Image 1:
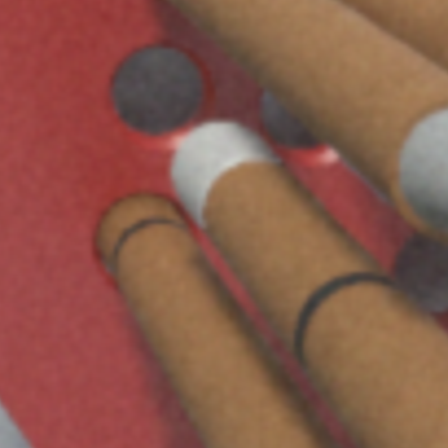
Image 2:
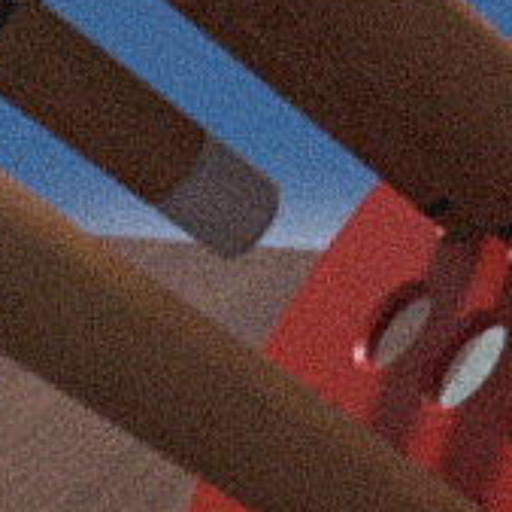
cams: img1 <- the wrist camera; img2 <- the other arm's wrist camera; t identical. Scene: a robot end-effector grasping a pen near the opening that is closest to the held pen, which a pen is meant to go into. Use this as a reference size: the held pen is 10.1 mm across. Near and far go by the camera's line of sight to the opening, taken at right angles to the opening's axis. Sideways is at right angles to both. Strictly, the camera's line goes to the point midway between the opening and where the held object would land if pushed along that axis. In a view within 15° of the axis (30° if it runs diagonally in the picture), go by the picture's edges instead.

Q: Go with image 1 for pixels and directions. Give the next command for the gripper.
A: It's lined up and straight, so guide it straight in.
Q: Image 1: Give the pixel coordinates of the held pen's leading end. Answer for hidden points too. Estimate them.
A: [219, 168]
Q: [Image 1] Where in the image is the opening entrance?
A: [161, 96]
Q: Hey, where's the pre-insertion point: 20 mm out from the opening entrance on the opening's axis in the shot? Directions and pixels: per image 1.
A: [217, 162]
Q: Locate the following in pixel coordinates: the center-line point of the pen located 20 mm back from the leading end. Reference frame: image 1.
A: [293, 257]
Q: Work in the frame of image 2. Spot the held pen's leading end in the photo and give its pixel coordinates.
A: [254, 225]
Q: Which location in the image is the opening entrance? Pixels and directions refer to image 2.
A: [391, 325]
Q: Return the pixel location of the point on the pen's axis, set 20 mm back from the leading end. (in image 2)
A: [105, 113]
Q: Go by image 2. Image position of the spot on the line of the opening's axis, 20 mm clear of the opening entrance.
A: [260, 225]
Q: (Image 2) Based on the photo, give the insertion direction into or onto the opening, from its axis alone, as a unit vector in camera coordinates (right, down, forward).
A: [0.72, 0.50, 0.48]
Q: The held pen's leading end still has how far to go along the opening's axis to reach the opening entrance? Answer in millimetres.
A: 21 mm
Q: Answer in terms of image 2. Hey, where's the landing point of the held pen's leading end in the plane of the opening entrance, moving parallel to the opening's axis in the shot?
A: [390, 328]
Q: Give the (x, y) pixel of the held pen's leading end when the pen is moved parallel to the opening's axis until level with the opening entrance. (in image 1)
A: [161, 99]
